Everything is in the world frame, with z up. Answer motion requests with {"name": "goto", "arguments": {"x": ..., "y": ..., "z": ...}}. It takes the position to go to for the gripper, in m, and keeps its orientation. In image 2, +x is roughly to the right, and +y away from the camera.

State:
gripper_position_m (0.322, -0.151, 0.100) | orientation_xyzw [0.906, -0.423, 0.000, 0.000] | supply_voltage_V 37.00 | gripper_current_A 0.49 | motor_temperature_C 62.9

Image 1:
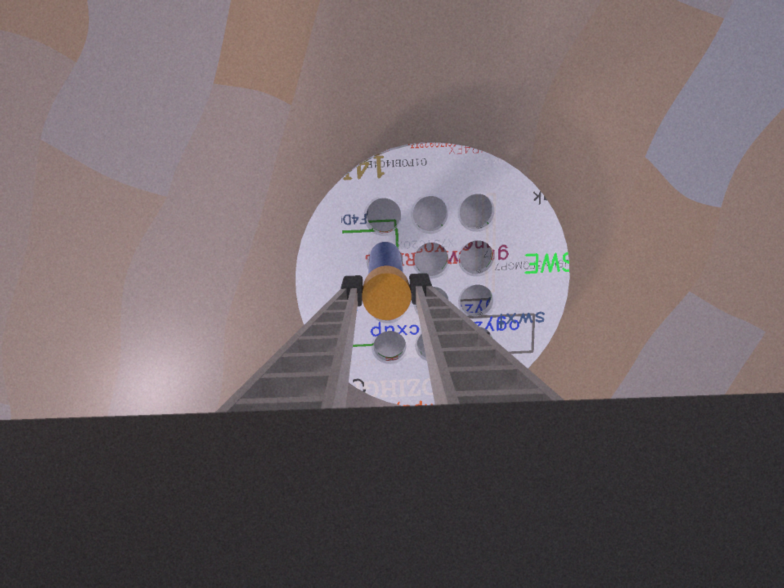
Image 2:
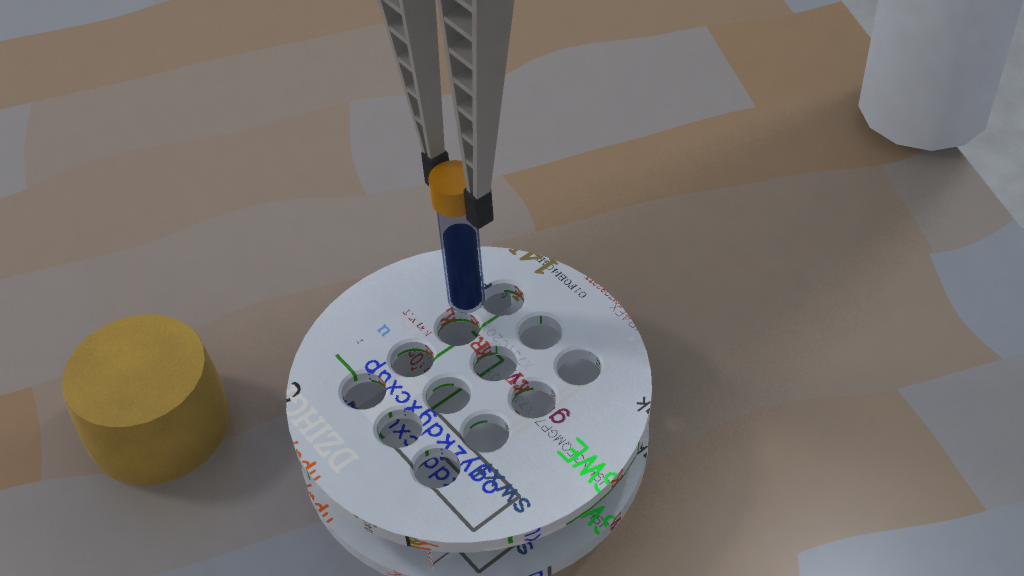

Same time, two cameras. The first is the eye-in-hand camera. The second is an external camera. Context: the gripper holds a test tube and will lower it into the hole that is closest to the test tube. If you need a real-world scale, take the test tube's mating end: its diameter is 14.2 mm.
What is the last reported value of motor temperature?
62.9 C

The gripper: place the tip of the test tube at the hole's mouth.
{"name": "goto", "arguments": {"x": 0.318, "y": -0.155, "z": 0.089}}
